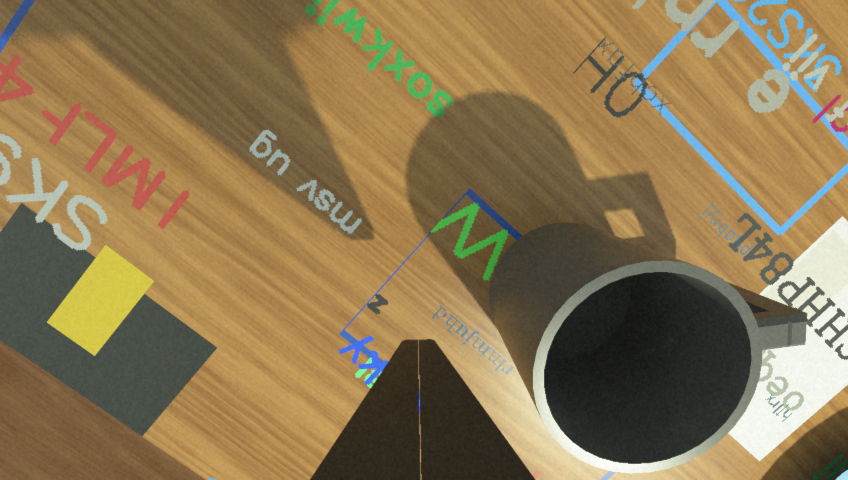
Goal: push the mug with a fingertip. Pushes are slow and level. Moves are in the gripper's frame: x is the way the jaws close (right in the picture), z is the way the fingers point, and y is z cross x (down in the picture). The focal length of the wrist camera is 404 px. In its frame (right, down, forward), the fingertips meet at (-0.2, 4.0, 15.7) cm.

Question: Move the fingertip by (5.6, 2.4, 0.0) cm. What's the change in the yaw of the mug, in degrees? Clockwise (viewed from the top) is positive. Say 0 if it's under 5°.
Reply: -27

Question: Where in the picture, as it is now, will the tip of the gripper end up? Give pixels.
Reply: (559, 394)

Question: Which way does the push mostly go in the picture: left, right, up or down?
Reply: right

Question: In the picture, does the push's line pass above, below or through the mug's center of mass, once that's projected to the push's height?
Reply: Below it

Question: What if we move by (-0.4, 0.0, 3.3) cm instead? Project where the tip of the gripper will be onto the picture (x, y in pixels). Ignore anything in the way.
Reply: (408, 312)

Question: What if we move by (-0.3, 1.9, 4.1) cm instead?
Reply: (412, 343)

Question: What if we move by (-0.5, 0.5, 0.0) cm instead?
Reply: (405, 356)

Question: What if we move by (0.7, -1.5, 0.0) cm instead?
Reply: (435, 305)
